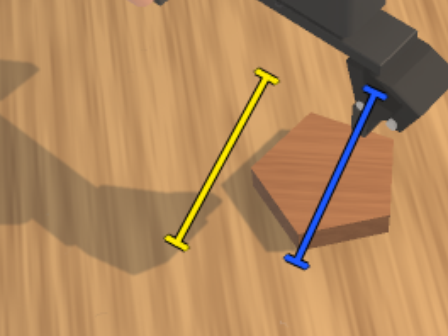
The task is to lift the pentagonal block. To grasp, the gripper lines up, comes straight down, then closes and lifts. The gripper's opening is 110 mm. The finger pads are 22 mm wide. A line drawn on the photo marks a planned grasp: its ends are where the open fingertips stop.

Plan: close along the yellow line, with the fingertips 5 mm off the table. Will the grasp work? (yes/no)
no
